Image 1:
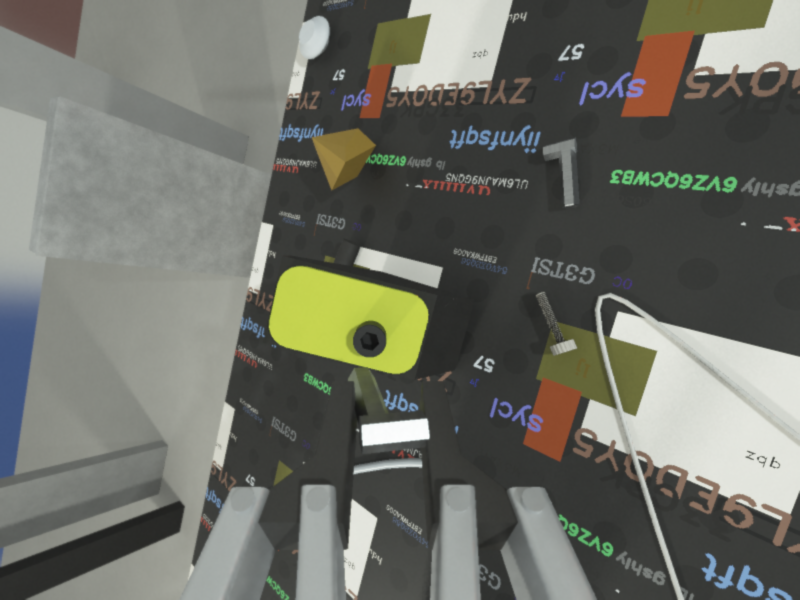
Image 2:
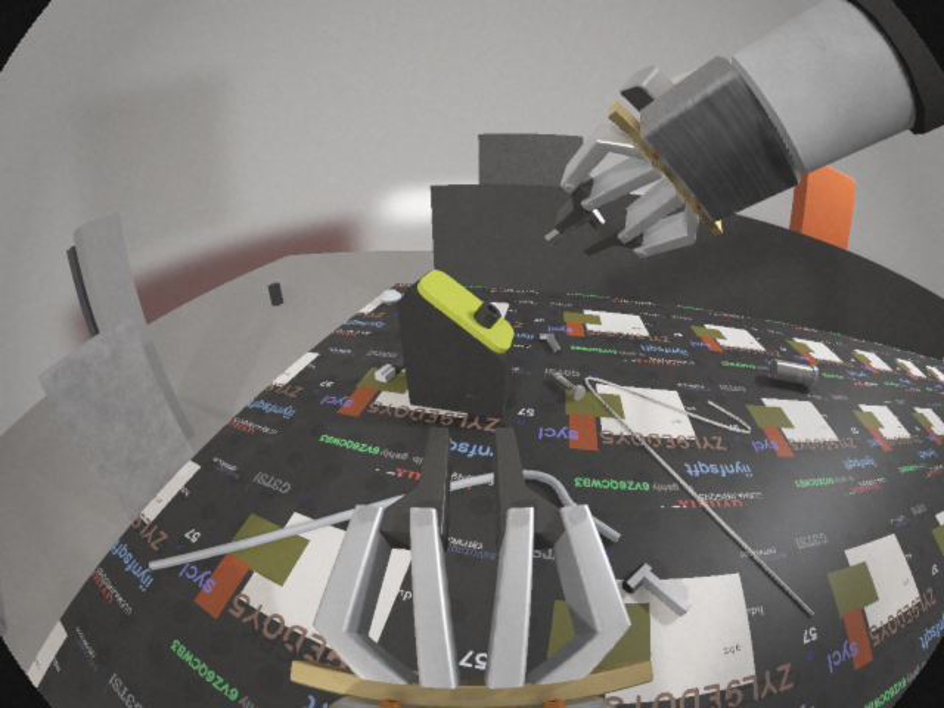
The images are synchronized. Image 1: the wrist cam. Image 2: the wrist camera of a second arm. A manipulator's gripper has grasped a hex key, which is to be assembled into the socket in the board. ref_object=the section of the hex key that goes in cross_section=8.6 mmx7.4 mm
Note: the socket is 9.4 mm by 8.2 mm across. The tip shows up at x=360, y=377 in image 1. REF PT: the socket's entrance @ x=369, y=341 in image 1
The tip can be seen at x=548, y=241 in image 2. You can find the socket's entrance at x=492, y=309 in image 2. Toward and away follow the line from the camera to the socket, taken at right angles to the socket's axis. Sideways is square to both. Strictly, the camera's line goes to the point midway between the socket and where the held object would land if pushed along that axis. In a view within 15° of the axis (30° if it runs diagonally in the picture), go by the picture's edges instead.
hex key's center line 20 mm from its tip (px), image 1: x=370, y=408
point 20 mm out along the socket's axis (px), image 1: x=367, y=352
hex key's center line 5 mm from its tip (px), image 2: x=554, y=237
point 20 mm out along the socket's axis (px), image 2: x=510, y=288
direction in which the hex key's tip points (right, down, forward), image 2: [-0.71, 0.48, 0.51]
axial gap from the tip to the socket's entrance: 5.96 cm
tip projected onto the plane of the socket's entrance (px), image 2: x=492, y=307
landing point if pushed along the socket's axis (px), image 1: x=369, y=336
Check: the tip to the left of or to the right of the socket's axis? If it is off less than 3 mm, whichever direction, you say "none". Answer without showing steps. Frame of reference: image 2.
none
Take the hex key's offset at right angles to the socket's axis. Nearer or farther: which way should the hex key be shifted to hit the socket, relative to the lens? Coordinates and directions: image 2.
Nearer
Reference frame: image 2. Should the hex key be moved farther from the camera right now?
No
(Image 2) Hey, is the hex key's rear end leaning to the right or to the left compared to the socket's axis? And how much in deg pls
12° right
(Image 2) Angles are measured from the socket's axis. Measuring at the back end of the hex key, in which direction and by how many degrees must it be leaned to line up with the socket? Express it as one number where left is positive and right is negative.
+12°
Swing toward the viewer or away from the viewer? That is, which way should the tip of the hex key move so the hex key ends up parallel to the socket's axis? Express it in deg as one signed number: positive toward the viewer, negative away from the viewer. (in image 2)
1
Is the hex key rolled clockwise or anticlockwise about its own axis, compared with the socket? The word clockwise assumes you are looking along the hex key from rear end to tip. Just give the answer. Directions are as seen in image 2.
anticlockwise
